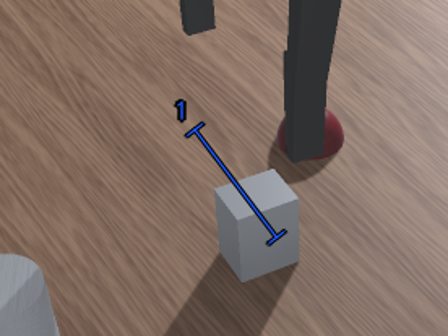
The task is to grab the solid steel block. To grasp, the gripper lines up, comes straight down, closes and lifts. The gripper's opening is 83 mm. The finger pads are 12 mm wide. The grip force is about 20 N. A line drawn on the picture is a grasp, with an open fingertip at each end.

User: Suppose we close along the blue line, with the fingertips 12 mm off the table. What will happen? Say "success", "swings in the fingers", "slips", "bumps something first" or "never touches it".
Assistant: bumps something first
